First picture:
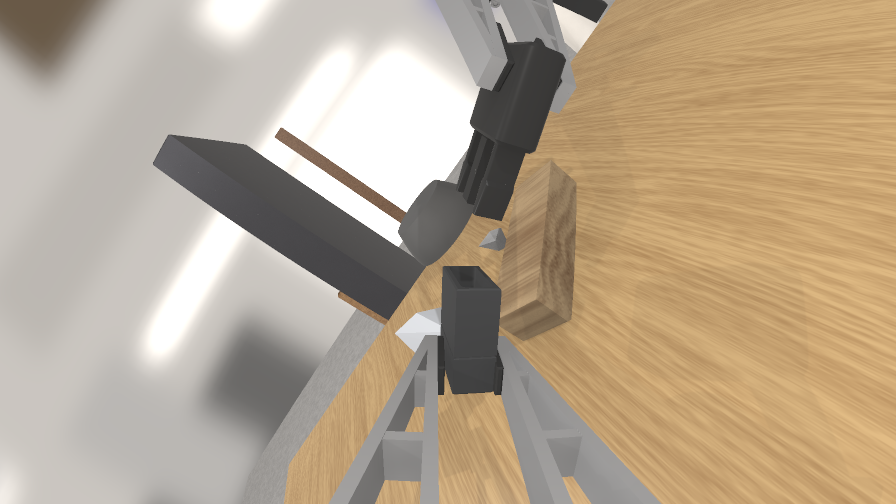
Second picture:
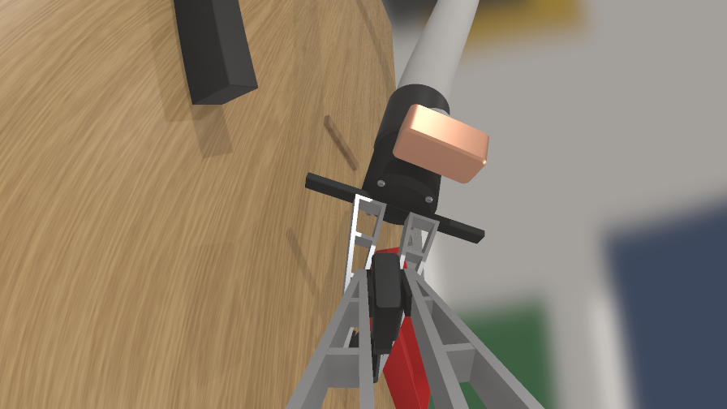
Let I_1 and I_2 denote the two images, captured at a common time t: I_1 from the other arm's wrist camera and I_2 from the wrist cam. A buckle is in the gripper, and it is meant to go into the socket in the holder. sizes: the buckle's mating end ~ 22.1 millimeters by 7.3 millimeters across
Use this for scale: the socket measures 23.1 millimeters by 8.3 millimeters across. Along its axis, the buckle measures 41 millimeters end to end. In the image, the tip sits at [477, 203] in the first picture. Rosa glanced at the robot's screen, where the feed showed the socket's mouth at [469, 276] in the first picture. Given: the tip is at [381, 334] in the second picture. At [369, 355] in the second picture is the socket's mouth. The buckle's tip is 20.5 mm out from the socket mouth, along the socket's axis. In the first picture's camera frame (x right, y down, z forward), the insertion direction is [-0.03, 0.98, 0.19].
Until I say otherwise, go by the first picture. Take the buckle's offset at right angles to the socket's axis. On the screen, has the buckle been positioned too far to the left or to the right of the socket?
It has been positioned too far to the right.

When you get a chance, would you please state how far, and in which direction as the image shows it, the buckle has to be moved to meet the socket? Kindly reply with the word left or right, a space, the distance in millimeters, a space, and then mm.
left 1 mm

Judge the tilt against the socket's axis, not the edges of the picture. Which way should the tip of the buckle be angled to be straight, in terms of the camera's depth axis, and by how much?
Toward the camera, 11°

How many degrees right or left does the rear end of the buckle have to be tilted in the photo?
15° left.

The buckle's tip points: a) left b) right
a

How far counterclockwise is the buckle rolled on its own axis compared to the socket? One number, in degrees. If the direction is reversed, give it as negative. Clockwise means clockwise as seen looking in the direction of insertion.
6

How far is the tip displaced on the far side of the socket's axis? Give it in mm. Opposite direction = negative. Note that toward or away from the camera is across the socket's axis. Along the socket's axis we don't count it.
-6
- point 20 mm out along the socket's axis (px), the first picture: [472, 203]
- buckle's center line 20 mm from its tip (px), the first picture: [501, 129]
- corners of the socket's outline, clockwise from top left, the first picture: [448, 266], [475, 266], [494, 287], [461, 287]
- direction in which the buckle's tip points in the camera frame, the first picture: [-0.28, 0.88, 0.38]
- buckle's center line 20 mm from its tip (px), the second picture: [384, 310]
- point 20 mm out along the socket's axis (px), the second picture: [379, 347]
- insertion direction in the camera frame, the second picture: [-0.20, 0.56, 0.80]
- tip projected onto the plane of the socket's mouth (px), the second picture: [371, 343]
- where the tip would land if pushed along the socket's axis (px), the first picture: [473, 281]

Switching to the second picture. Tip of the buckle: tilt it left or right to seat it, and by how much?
Left by 11°

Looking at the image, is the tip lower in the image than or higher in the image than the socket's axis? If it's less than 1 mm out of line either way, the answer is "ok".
higher
